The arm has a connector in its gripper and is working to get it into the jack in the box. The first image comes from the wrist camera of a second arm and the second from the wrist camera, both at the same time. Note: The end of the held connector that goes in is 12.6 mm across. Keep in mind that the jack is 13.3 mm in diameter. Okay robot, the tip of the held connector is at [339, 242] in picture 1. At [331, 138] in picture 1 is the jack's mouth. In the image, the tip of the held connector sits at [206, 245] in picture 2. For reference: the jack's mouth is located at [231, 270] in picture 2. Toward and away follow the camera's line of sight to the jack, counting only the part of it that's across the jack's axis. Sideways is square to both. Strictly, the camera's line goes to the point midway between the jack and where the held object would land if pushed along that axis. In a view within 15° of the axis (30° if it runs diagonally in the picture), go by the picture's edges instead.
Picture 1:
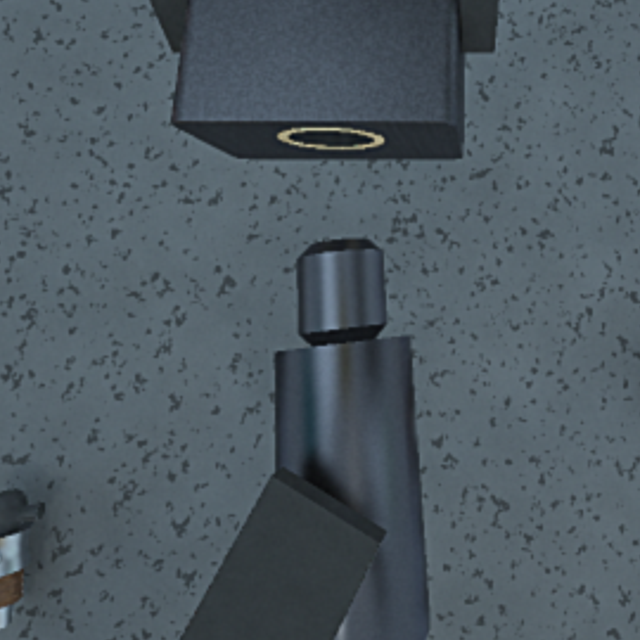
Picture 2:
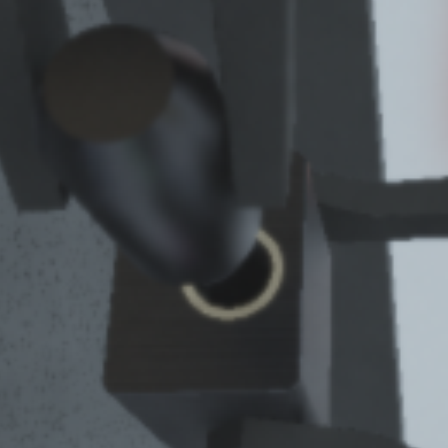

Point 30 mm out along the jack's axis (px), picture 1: [316, 347]
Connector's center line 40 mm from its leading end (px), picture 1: [352, 556]
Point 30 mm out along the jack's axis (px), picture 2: [192, 187]
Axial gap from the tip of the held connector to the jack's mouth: 16 mm
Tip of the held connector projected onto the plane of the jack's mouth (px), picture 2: [226, 283]
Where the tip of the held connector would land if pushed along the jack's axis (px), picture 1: [346, 139]

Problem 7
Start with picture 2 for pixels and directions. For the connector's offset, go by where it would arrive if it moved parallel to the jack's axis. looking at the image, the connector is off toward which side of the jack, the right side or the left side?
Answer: the left side

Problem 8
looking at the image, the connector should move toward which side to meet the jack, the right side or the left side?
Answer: the right side

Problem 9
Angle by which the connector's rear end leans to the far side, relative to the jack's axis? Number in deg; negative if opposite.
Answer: -7

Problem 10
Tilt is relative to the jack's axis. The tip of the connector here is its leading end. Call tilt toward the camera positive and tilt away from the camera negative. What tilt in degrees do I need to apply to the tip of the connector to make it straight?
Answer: +7°

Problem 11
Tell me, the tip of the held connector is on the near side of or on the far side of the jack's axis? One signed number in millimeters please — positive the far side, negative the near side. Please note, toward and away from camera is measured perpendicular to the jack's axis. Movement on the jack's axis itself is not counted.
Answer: -2

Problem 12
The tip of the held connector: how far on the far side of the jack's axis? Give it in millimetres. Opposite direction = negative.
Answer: -2
